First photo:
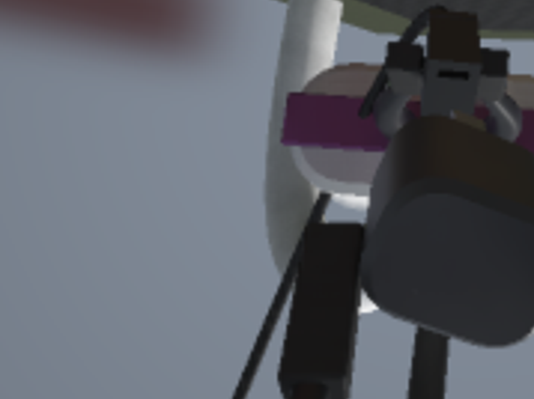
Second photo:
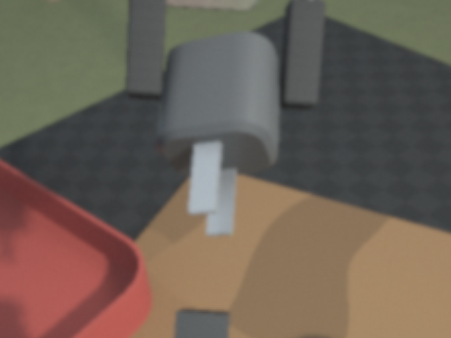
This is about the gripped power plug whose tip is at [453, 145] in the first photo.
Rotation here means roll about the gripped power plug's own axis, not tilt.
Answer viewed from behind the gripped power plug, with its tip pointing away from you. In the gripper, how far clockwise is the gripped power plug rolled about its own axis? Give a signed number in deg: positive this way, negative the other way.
23
